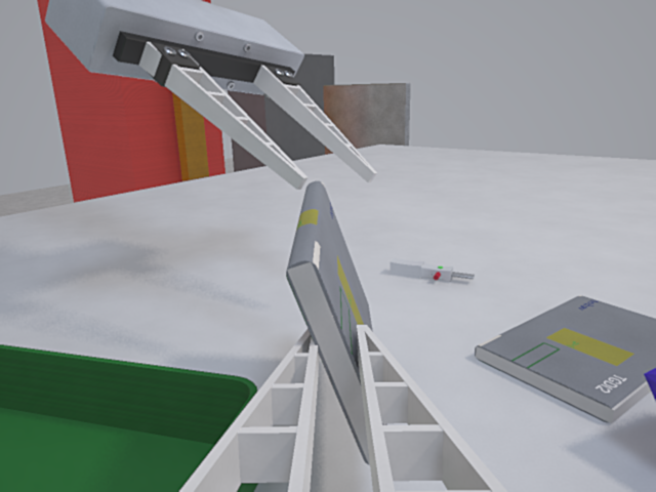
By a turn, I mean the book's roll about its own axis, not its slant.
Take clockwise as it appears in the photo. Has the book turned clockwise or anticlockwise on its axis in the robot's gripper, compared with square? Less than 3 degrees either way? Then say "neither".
anticlockwise
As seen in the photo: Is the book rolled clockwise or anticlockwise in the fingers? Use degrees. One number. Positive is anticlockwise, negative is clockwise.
19
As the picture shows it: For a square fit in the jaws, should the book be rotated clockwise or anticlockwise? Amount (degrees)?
clockwise, 19 degrees
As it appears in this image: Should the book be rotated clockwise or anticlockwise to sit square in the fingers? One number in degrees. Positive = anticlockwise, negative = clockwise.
-19
